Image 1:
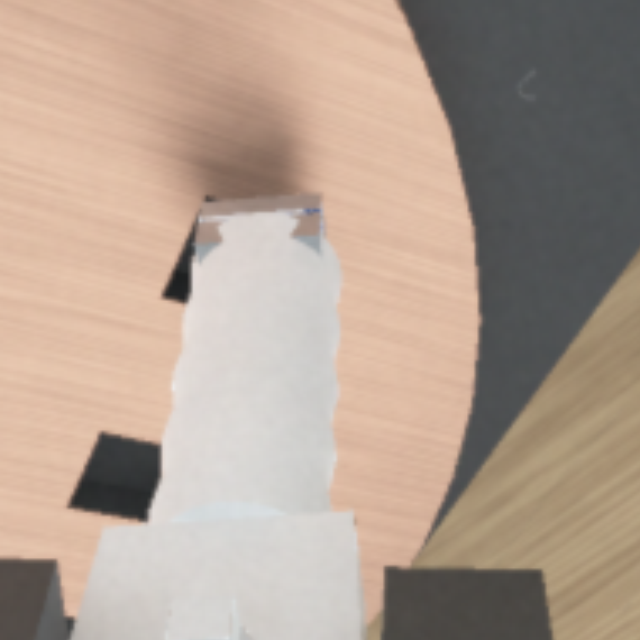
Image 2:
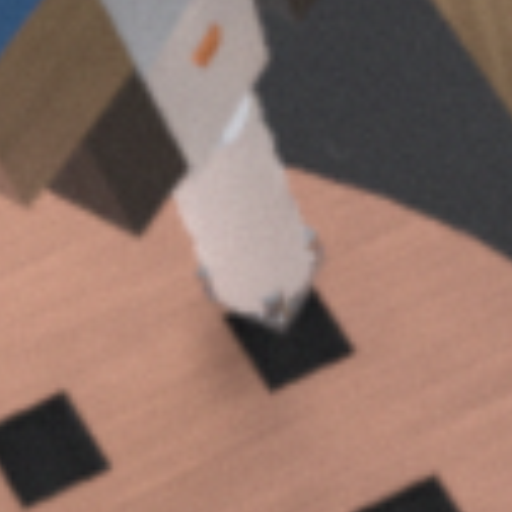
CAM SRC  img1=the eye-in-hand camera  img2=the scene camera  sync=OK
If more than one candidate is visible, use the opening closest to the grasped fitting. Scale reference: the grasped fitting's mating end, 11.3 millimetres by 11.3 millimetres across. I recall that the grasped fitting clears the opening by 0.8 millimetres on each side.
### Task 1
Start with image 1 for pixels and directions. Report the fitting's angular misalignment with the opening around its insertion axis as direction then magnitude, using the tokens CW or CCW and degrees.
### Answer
CCW 31.0
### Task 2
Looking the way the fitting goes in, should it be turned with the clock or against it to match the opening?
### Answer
With it
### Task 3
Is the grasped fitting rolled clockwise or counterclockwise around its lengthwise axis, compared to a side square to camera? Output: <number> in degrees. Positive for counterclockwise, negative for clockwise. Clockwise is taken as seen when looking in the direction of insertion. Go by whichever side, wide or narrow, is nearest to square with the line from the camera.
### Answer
13.1
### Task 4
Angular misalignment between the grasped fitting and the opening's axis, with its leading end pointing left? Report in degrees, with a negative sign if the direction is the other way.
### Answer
-9.8
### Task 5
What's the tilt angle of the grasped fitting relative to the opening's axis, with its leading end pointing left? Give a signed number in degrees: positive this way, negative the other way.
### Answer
-9.8
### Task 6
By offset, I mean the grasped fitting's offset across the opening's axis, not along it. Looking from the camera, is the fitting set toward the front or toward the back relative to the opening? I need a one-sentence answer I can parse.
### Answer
It is set toward the front.
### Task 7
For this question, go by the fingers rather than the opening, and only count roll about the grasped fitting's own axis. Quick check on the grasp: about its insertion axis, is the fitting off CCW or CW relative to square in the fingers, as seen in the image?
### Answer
CCW
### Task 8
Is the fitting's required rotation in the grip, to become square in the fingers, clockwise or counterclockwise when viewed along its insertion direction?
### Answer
Clockwise
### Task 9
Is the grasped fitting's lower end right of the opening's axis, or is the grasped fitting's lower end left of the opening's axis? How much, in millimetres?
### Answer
3.1 mm right
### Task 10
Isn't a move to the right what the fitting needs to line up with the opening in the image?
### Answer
No
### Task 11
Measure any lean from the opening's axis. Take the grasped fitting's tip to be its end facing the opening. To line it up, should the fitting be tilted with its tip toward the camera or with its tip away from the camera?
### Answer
Tilt it 10.5° with its tip toward the camera.
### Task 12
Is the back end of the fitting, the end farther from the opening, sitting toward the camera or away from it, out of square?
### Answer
Toward the camera
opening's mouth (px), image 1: (241, 265)
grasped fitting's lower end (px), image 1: (269, 249)
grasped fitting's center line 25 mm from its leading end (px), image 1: (254, 399)
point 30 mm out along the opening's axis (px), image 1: (288, 478)
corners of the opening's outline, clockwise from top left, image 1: (205, 195), (325, 231), (273, 328), (159, 298)
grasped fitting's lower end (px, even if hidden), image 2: (268, 281)
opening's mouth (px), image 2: (289, 334)
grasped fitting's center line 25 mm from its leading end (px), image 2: (231, 191)
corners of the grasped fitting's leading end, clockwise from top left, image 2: (252, 231), (324, 261), (284, 331), (211, 300)
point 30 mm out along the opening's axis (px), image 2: (305, 211)
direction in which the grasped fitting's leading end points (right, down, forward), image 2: [0.26, 0.40, 0.88]
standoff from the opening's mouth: 4.8 mm
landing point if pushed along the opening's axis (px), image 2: (265, 300)
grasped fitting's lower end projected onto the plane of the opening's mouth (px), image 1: (262, 218)
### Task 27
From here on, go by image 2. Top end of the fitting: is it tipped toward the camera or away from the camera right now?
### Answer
toward
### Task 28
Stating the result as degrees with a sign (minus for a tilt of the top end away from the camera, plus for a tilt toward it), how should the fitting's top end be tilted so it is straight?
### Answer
-5.8°
